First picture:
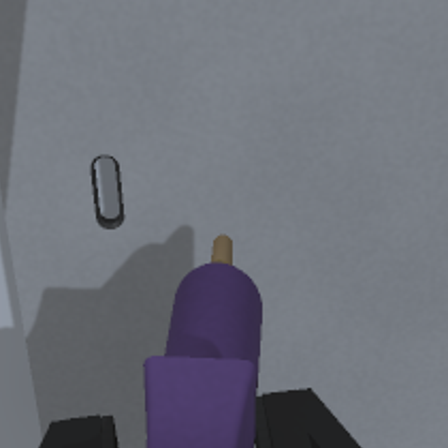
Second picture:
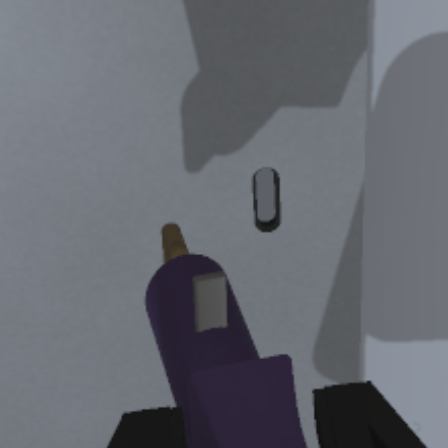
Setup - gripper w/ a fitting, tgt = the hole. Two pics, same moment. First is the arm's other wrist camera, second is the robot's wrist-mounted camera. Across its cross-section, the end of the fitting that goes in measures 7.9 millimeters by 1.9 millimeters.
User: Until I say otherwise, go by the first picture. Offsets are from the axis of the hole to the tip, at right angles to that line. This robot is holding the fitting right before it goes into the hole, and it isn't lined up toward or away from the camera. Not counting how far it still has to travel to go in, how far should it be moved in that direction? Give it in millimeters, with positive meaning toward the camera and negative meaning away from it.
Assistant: +3.3 mm

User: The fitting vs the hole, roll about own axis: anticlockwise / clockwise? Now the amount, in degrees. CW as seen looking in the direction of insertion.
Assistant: 2.3° clockwise

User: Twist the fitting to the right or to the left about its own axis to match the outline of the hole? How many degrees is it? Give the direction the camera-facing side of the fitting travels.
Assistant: 2.3° left
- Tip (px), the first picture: [223, 266]
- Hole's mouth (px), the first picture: [107, 193]
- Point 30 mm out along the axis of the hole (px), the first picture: [111, 362]
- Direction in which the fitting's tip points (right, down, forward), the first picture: [0.08, -0.59, 0.81]
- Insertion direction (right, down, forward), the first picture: [-0.08, -0.58, 0.81]
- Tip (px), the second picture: [171, 251]
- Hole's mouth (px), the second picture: [266, 200]
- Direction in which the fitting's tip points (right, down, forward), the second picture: [-0.28, -0.64, 0.72]
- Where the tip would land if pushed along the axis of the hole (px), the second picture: [165, 188]
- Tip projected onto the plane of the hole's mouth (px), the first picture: [213, 209]

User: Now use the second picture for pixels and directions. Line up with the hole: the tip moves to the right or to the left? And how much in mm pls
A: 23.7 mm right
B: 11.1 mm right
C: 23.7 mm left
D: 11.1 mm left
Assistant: B

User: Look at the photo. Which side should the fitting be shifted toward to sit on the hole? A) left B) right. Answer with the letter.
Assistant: B

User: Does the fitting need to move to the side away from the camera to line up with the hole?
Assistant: Yes
